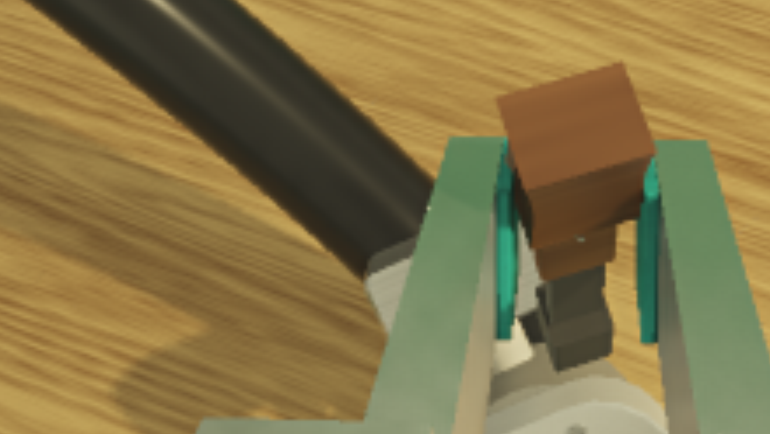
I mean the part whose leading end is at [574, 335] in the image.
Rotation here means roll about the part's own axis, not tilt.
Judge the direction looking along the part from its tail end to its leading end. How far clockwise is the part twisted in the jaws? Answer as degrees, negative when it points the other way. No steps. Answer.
-18.3
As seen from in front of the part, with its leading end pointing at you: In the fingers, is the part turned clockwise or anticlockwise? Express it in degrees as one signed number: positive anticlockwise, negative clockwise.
-18.3
